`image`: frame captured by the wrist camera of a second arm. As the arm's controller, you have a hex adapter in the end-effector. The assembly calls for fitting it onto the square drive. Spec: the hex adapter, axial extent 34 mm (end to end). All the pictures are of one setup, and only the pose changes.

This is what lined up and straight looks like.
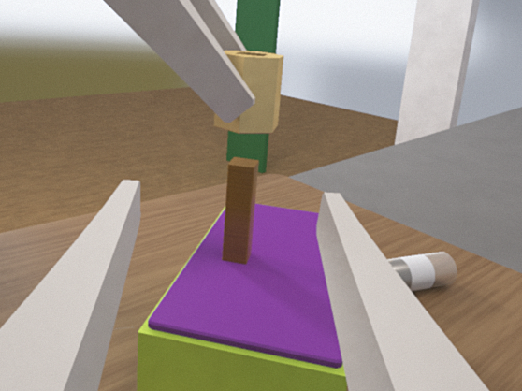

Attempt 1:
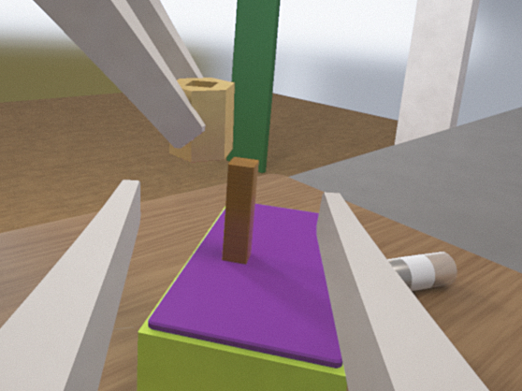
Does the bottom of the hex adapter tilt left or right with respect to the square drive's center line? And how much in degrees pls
2° right
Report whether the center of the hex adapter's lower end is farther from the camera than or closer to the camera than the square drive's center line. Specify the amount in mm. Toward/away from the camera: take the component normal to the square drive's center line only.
6.1 mm farther
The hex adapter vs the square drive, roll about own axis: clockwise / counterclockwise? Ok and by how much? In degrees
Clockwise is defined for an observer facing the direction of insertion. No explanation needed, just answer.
0°
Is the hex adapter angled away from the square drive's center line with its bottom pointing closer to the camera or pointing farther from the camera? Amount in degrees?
3° farther
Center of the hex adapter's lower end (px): (201, 151)

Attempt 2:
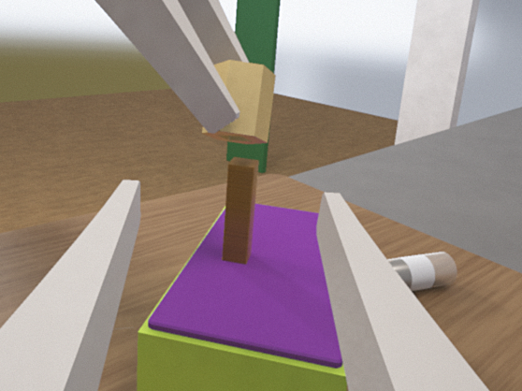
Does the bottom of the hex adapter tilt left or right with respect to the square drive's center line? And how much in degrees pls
4° left
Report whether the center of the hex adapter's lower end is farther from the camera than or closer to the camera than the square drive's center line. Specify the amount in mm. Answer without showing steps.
1.0 mm farther
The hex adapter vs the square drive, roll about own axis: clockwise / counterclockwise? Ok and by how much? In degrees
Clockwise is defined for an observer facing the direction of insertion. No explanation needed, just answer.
14° clockwise
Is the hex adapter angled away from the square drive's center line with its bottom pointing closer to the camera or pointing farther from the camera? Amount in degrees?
23° closer
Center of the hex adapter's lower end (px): (234, 138)

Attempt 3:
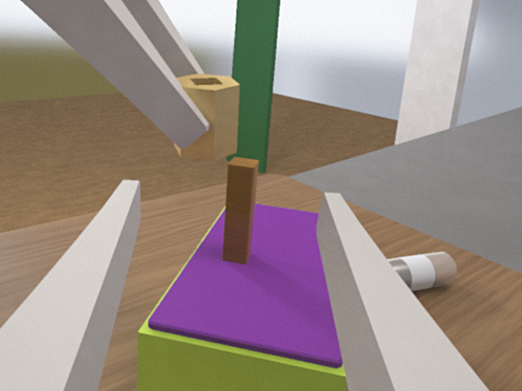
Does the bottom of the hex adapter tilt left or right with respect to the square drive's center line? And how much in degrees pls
2° right
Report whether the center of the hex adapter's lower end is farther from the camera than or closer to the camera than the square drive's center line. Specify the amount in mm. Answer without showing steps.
4.9 mm farther
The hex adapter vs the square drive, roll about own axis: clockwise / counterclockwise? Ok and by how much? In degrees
31° counterclockwise
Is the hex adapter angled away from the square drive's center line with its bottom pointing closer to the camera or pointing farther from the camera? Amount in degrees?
6° farther
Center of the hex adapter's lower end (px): (204, 148)

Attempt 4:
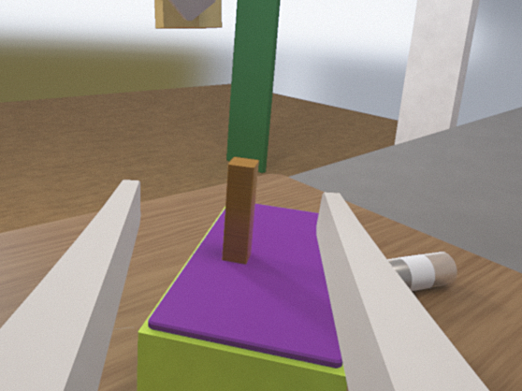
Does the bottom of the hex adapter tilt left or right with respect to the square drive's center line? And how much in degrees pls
5° right
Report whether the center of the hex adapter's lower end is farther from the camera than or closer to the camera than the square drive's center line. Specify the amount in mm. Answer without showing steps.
6.7 mm farther
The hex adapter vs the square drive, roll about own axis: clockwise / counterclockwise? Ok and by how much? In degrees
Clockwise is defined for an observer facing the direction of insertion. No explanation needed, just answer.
36° counterclockwise
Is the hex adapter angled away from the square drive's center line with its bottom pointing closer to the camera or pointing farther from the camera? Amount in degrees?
4° closer
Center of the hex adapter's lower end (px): (188, 28)

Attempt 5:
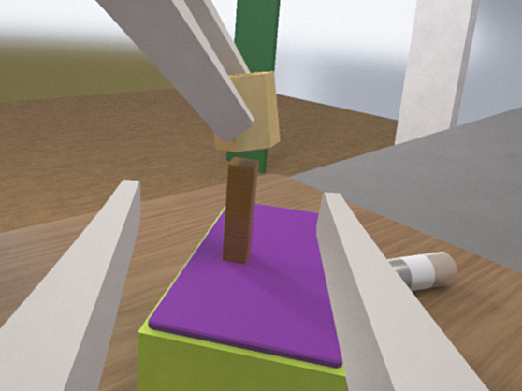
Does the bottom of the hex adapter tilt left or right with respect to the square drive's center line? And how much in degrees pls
10° right
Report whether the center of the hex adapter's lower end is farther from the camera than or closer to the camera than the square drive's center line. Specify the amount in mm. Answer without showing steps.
0.4 mm farther
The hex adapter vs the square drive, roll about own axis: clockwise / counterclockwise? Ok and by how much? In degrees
7° clockwise
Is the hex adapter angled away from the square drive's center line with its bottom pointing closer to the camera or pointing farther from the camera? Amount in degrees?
5° closer
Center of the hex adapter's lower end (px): (248, 145)

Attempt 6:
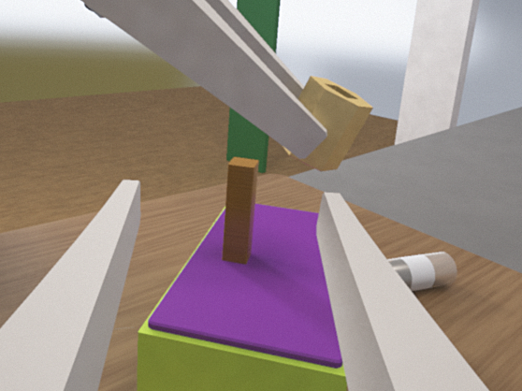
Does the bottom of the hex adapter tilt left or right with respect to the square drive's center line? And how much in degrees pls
22° left
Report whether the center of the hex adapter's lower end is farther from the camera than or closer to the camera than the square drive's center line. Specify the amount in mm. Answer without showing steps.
1.6 mm closer
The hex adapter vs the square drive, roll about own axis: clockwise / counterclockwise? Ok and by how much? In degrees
27° clockwise
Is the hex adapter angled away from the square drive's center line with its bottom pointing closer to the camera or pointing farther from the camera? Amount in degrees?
4° farther
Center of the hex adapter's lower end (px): (306, 154)
